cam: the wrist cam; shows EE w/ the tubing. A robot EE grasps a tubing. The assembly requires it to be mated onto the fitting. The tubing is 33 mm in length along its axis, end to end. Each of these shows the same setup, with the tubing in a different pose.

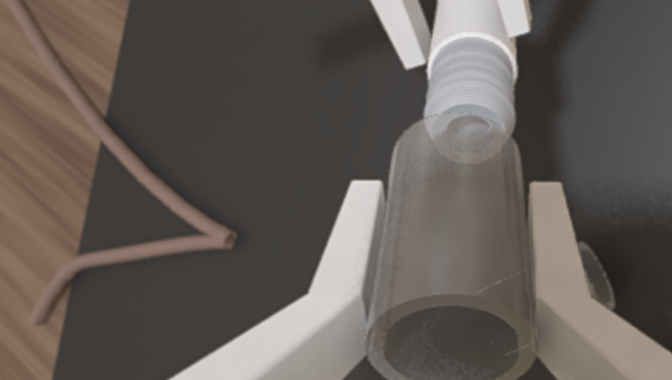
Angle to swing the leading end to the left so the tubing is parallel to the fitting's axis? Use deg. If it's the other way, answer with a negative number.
-2

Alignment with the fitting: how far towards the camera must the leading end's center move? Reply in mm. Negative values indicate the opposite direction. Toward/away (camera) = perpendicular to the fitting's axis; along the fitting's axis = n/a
0.5

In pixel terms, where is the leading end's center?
x=456, y=163

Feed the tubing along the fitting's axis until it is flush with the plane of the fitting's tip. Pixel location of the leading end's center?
x=458, y=137

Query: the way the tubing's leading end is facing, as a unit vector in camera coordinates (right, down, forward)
[-0.02, -0.63, 0.78]

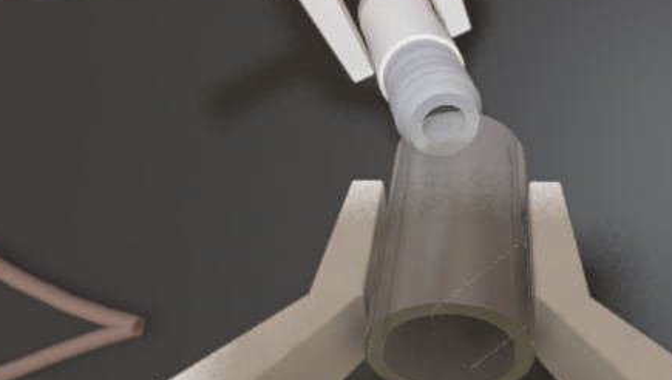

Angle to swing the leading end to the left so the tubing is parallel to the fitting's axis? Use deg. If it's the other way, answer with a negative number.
18

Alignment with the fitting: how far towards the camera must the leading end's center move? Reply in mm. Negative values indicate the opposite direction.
0.2

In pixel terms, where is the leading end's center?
x=460, y=161

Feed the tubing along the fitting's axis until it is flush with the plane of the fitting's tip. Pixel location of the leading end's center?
x=445, y=126

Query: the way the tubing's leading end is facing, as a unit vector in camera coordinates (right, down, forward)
[0.01, -0.66, 0.75]

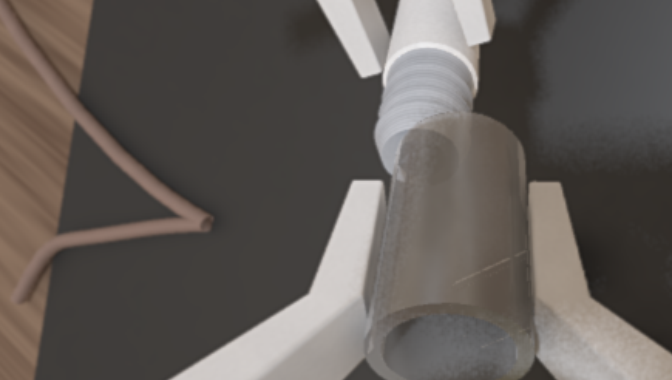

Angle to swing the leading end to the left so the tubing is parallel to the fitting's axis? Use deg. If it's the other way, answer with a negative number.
0

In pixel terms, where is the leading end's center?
x=460, y=161

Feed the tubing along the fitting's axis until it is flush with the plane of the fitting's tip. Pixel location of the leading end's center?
x=460, y=159

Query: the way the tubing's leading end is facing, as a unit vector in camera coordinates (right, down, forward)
[0.01, -0.66, 0.75]

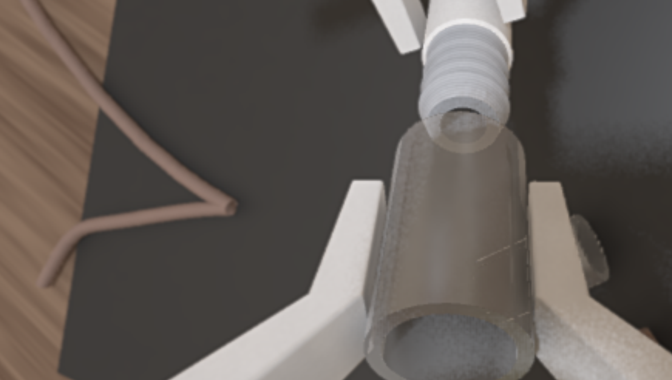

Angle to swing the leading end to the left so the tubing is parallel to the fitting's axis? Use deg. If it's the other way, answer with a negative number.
0

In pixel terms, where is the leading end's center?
x=460, y=161

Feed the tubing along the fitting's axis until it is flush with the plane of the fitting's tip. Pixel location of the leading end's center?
x=462, y=125

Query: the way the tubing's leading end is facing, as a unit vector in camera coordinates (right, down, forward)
[0.01, -0.66, 0.75]

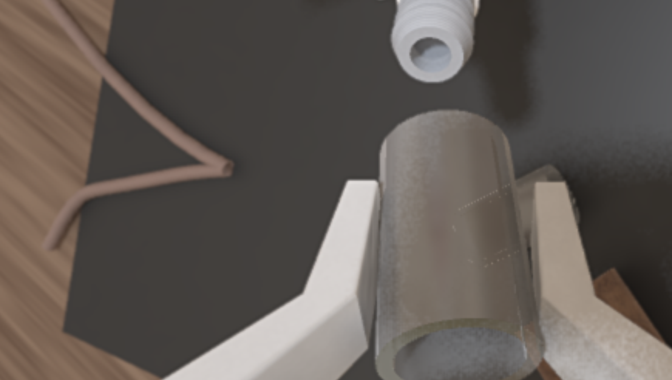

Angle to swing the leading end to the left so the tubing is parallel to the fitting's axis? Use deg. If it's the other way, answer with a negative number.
-7

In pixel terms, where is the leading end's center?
x=445, y=156

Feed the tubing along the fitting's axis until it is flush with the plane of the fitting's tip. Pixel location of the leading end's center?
x=453, y=57

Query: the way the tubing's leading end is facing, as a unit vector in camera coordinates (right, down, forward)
[-0.10, -0.72, 0.69]

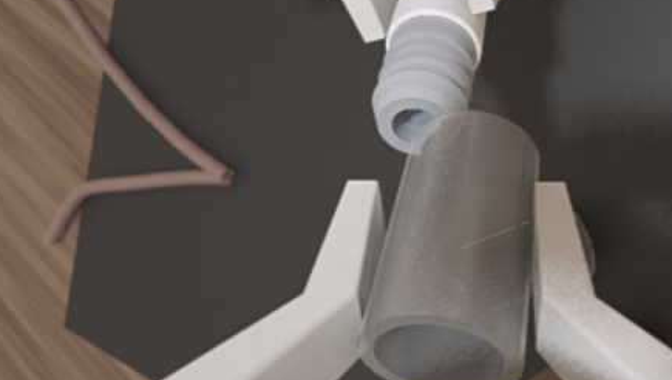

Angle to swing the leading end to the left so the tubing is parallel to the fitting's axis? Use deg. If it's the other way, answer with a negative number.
2

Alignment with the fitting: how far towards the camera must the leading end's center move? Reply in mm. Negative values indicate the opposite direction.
1.3

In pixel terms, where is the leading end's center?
x=474, y=157

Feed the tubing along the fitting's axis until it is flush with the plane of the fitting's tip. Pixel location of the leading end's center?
x=476, y=143

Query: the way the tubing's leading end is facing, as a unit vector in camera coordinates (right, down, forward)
[0.11, -0.71, 0.70]

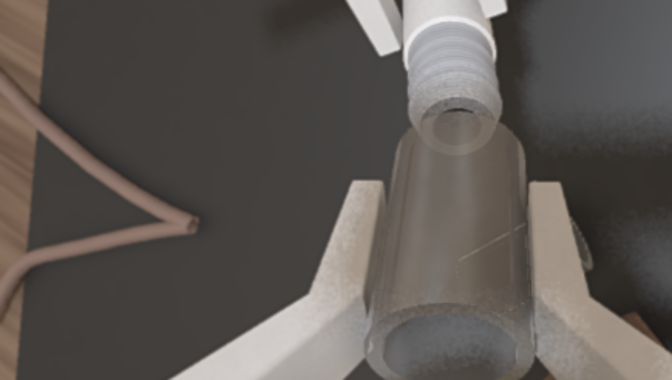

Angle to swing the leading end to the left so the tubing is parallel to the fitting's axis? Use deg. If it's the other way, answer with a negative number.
6

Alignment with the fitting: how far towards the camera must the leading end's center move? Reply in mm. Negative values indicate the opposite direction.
1.7

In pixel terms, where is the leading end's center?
x=460, y=161

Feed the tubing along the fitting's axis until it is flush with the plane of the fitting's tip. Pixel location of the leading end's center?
x=458, y=135

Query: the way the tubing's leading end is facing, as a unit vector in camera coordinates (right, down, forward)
[0.01, -0.66, 0.75]

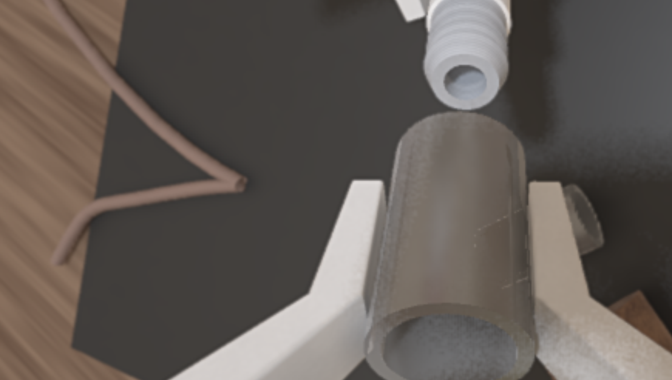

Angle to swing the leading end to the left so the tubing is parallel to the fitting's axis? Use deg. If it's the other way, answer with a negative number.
0

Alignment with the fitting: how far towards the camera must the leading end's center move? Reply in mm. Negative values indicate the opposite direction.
0.0

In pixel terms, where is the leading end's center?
x=460, y=161

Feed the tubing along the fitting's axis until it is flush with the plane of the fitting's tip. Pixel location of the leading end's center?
x=465, y=82

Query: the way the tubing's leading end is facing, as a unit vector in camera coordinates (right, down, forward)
[0.01, -0.66, 0.75]
